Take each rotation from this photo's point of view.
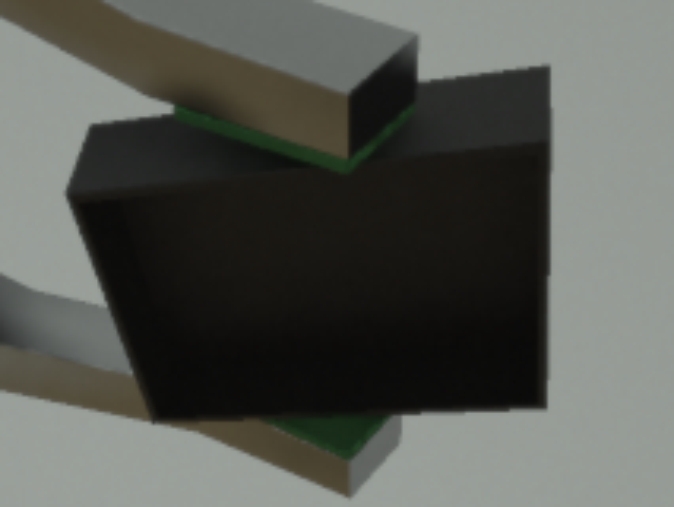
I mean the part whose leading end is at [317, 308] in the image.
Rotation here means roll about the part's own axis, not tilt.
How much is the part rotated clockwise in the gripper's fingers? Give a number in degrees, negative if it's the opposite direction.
-7
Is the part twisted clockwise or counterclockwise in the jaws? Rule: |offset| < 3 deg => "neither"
Counterclockwise
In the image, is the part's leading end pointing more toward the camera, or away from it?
Toward
